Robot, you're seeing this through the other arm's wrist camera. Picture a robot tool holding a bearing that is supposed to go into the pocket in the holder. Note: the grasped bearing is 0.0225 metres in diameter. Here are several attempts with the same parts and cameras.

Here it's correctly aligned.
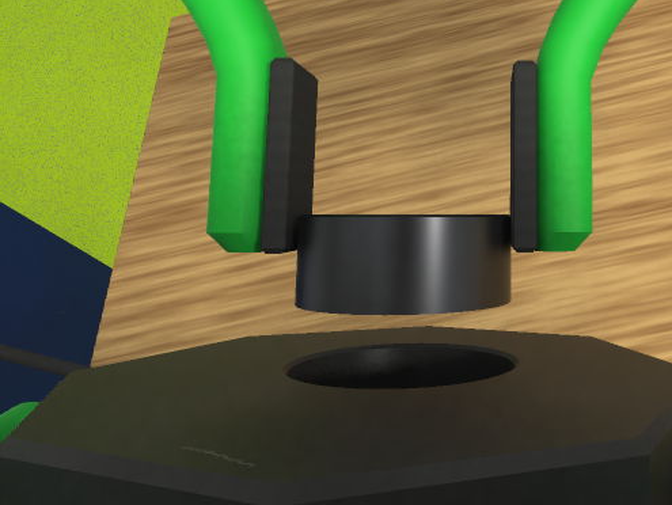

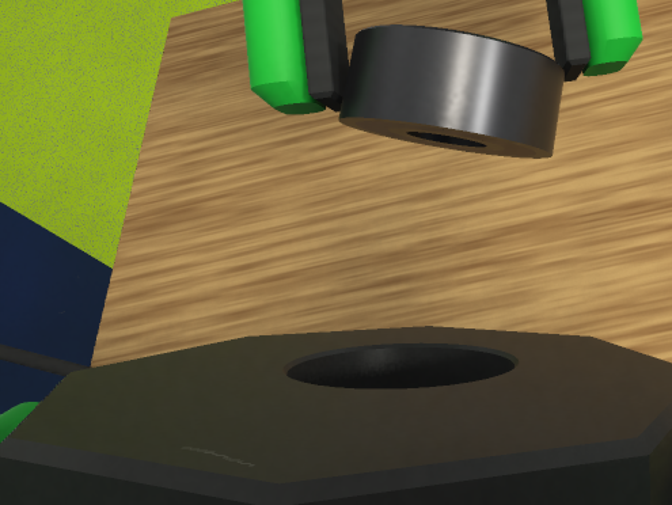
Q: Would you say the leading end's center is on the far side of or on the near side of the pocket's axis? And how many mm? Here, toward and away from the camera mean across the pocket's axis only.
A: near side, 4.3 mm

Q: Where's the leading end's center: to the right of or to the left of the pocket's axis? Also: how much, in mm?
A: right, 3.9 mm

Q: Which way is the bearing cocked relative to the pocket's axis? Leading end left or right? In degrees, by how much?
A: left, 8.8 degrees
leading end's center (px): (446, 139)
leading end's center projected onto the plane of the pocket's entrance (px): (442, 369)

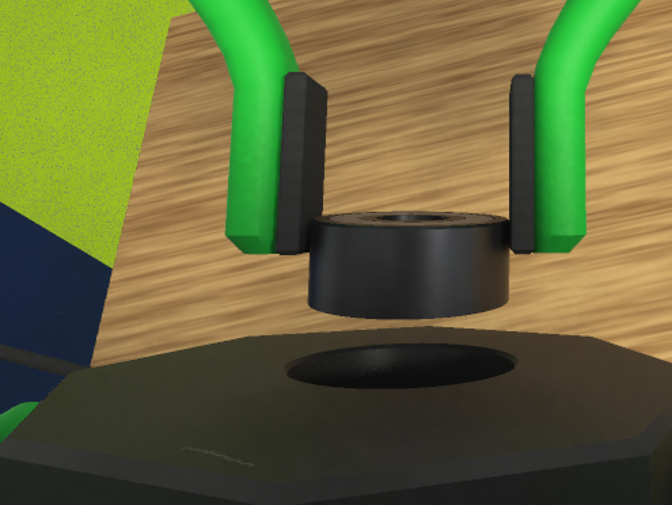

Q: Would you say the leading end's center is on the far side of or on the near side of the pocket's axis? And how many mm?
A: far side, 5.7 mm

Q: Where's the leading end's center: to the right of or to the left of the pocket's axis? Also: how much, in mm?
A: right, 0.5 mm

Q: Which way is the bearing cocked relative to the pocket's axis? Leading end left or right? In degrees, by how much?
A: left, 0.1 degrees

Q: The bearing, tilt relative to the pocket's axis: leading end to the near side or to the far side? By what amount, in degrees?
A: far side, 4.2 degrees
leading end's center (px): (410, 298)
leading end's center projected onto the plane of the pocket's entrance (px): (409, 352)

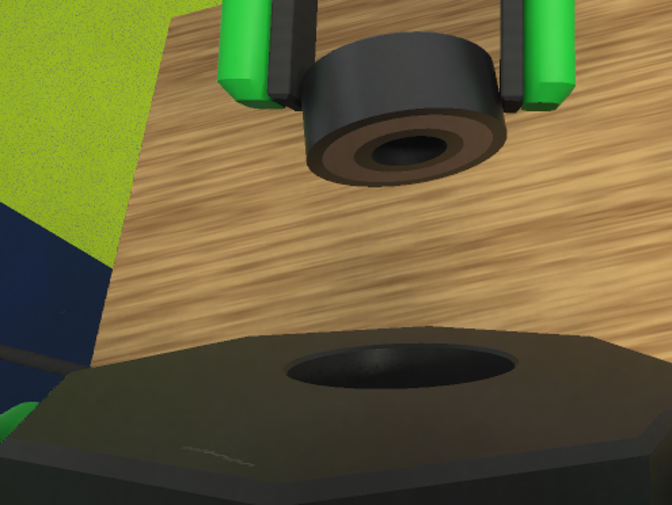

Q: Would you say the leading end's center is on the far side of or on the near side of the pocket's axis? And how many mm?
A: far side, 2.5 mm

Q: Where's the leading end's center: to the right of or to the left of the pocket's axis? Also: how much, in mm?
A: 0.0 mm

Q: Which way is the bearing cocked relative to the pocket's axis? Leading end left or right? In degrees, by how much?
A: right, 8.6 degrees

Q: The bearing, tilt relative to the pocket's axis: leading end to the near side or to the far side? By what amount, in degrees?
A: near side, 17.2 degrees
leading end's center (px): (409, 151)
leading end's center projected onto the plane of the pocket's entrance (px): (404, 358)

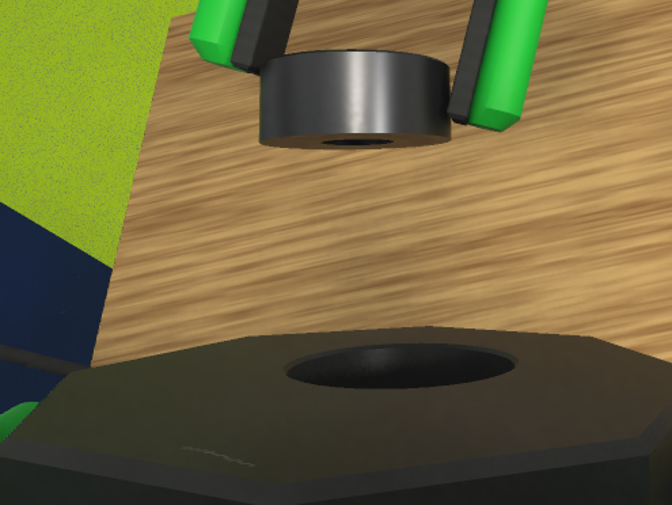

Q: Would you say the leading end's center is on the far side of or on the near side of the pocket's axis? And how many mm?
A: far side, 9.4 mm

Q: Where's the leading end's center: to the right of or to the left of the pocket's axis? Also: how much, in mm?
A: left, 5.8 mm

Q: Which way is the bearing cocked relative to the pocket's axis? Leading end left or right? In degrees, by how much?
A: right, 2.1 degrees

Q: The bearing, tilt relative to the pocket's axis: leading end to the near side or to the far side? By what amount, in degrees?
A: far side, 0.3 degrees
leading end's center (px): (358, 142)
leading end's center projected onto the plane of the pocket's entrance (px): (350, 349)

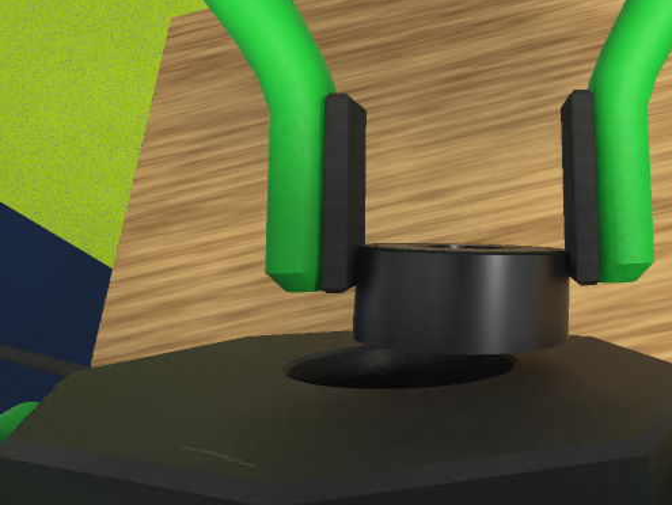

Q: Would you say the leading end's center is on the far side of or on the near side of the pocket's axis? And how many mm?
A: near side, 1.2 mm

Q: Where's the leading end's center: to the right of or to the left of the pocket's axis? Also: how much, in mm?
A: right, 6.0 mm

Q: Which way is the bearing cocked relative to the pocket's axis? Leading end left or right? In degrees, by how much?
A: left, 1.6 degrees

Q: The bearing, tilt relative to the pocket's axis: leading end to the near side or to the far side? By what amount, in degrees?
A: near side, 0.2 degrees
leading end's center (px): (461, 335)
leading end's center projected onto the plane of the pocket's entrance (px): (461, 363)

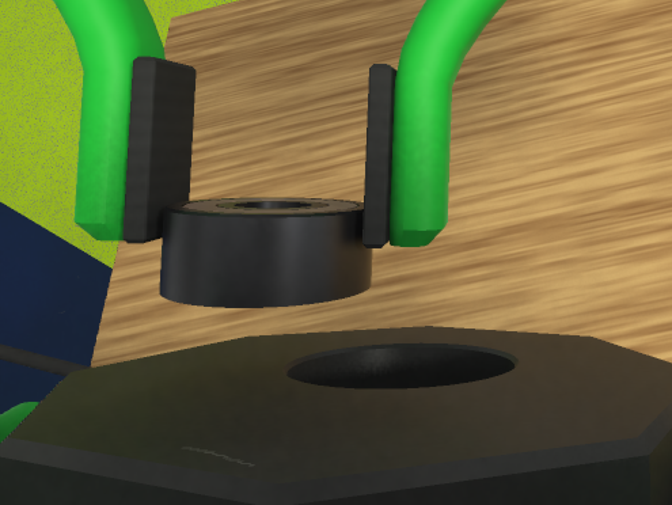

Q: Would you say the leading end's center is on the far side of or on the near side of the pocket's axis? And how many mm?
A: far side, 8.9 mm

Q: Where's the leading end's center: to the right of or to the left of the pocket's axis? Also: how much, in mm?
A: left, 14.5 mm

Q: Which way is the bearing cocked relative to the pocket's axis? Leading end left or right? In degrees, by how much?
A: left, 0.1 degrees

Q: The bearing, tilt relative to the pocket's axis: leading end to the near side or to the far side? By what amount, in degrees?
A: far side, 5.7 degrees
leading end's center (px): (269, 286)
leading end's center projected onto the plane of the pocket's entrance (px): (266, 353)

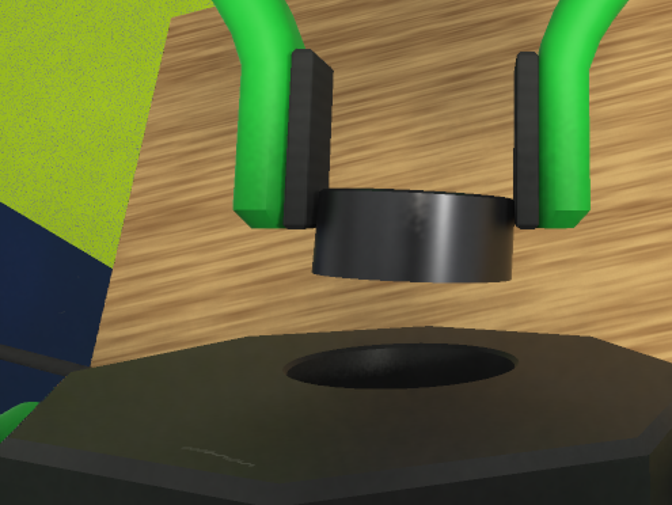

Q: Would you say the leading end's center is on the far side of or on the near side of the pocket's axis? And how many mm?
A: far side, 5.6 mm

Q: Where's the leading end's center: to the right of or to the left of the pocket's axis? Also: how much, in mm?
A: right, 0.8 mm

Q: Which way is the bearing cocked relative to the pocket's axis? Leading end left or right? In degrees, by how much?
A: left, 2.7 degrees

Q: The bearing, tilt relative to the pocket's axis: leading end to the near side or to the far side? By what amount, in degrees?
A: near side, 1.1 degrees
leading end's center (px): (413, 275)
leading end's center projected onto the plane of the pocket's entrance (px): (411, 352)
